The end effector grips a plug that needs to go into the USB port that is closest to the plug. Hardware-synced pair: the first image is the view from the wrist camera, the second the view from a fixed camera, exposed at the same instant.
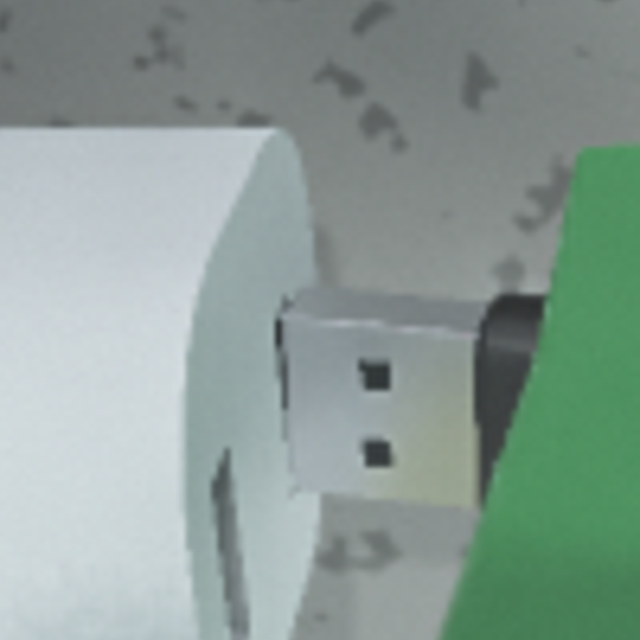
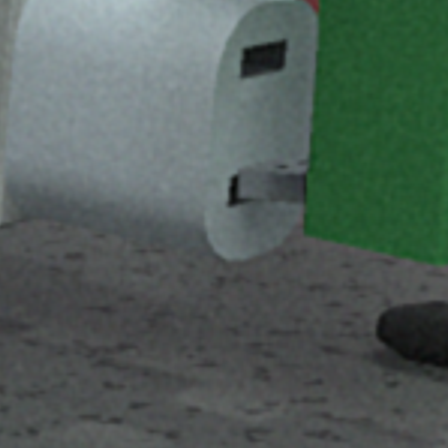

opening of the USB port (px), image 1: (290, 396)
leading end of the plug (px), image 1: (295, 387)
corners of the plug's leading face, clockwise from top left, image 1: (301, 282), (309, 455), (289, 491), (280, 315)
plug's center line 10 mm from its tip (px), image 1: (455, 404)
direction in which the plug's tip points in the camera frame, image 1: [-0.99, -0.09, 0.09]
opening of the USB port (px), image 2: (251, 186)
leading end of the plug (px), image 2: (260, 177)
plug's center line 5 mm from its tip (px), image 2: (289, 179)
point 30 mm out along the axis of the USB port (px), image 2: (428, 223)
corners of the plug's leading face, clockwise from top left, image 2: (237, 167), (284, 156), (284, 186), (237, 197)
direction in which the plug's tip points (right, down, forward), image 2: [-0.89, -0.03, 0.45]
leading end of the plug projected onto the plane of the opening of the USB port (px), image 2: (257, 176)
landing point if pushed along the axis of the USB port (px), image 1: (284, 387)

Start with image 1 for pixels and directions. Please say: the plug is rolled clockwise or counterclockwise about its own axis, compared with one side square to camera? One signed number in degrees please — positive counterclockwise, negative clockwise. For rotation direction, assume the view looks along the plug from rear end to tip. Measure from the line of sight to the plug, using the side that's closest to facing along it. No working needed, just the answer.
29

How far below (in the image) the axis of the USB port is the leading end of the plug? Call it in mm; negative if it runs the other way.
-1

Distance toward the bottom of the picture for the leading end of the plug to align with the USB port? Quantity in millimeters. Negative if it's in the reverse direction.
1

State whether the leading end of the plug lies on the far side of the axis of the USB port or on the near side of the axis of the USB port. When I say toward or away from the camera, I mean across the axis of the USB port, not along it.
near side

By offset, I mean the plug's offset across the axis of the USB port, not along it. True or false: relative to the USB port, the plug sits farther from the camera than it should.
False

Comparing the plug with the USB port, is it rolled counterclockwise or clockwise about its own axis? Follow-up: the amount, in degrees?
0°

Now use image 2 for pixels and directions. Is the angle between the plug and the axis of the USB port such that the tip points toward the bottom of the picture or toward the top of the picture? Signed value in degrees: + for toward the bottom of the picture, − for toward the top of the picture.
6

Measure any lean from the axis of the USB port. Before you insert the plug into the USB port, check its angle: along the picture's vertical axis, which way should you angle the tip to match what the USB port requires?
Up

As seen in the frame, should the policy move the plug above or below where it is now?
Below

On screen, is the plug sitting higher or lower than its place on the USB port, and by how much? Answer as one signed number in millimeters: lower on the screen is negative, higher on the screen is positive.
+2 mm
